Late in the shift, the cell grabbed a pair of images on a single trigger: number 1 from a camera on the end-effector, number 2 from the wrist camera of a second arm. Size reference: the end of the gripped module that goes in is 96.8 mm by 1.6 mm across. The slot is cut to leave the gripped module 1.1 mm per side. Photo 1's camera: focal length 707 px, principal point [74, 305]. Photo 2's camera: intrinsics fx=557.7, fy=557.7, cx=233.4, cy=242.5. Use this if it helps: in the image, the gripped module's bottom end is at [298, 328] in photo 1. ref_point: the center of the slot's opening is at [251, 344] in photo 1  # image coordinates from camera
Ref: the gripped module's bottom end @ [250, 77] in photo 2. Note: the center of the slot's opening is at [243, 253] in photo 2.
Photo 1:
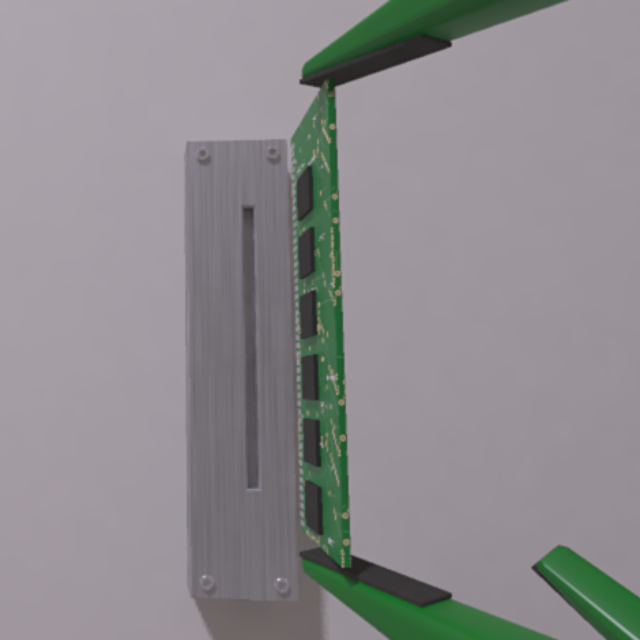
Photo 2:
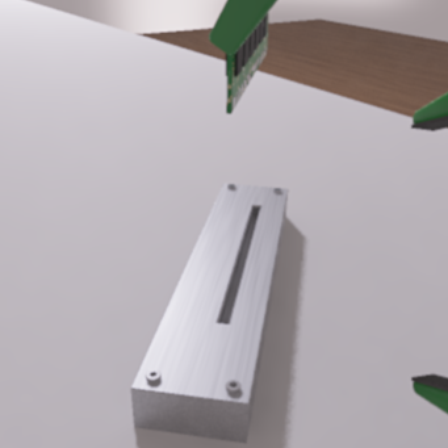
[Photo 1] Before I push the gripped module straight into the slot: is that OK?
Yes. It's lined up and straight, so push it straight in.
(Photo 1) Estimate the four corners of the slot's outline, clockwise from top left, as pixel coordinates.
[243, 208], [254, 208], [259, 487], [248, 487]
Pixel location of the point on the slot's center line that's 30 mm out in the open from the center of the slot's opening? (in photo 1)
[265, 338]
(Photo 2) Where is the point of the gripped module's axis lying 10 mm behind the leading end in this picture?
[251, 49]
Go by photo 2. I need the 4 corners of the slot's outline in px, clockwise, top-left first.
[253, 205], [260, 206], [228, 322], [218, 321]
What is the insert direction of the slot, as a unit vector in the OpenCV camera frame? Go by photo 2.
[-0.02, 0.87, 0.49]
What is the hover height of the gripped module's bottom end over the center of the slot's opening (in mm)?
74
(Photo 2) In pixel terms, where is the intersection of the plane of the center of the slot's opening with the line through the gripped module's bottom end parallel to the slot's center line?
[243, 254]
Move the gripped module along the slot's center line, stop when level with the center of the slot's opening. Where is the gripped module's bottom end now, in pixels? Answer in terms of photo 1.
[252, 345]
